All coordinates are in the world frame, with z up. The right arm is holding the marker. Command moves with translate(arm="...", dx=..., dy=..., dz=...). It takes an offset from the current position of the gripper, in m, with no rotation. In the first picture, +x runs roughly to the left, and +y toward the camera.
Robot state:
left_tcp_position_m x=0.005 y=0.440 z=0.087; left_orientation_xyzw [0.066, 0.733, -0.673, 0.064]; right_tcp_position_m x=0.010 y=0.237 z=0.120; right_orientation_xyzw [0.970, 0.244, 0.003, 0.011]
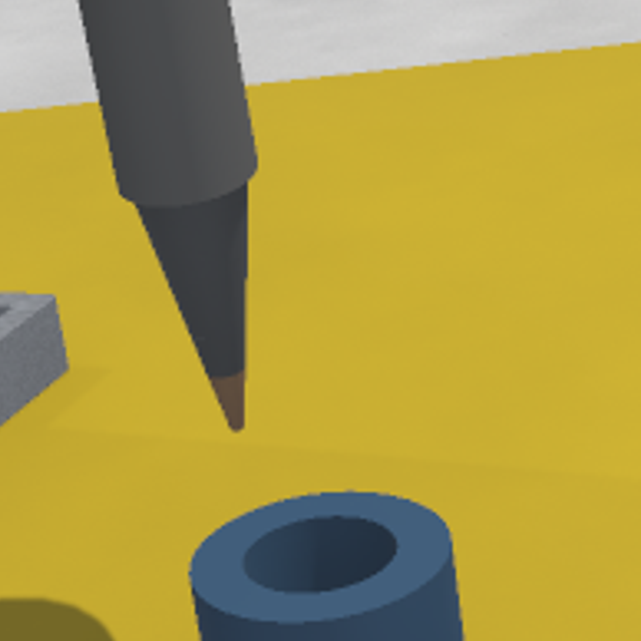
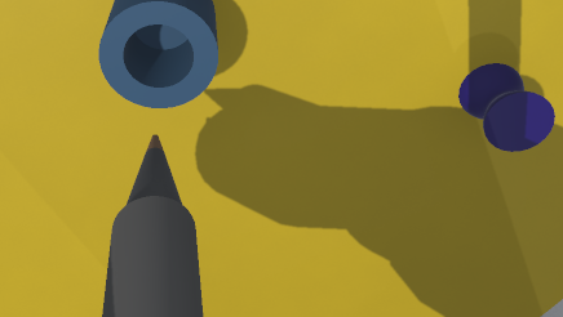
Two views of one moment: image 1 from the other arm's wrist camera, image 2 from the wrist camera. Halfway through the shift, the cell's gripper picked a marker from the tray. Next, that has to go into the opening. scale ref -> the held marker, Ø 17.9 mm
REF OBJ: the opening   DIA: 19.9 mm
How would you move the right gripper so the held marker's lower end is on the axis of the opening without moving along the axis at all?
translate(arm="right", dx=-0.009, dy=0.016, dz=0.000)
